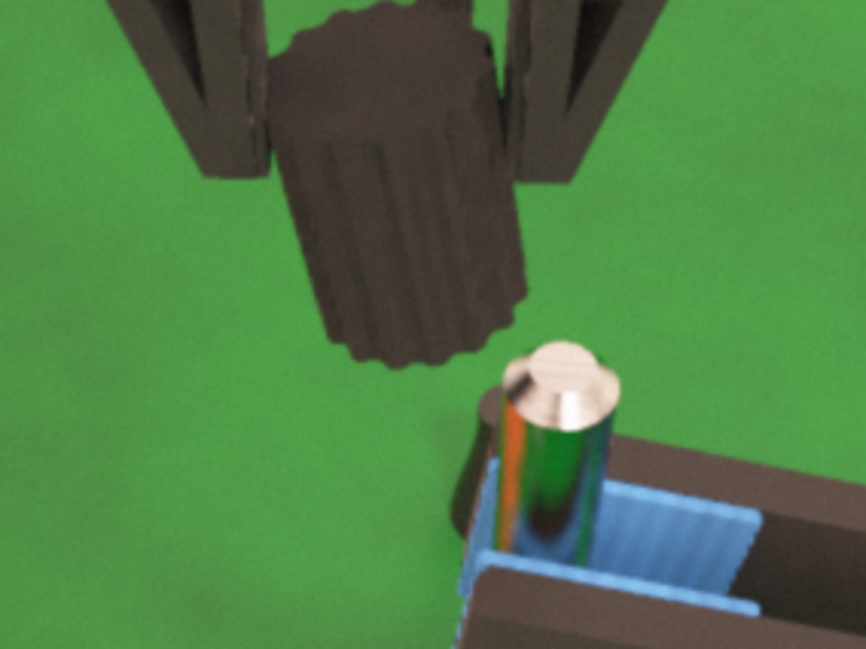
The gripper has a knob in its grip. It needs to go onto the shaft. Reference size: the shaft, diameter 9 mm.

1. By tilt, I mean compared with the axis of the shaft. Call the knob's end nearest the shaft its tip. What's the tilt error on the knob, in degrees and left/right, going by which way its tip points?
11° right
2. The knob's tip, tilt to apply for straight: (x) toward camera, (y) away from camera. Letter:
y
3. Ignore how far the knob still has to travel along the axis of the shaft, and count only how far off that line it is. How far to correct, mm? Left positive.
-11.1 mm
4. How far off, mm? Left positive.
11.1 mm
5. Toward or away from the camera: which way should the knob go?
Toward the camera
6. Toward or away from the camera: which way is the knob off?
Away from the camera
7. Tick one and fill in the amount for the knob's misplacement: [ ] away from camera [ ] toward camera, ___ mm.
Away from camera, 4.7 mm
